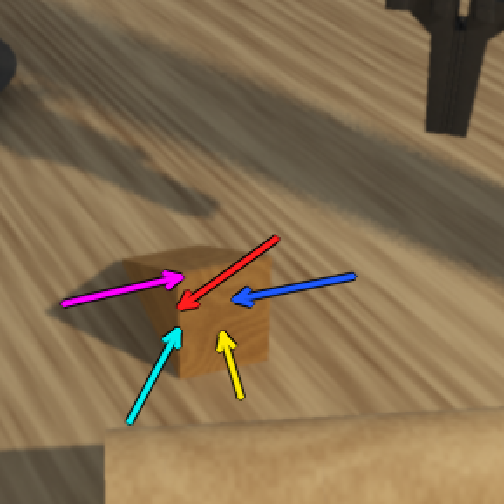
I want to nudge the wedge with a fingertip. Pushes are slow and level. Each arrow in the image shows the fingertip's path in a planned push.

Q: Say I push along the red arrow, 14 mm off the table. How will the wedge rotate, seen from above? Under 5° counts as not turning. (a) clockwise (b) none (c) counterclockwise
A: c
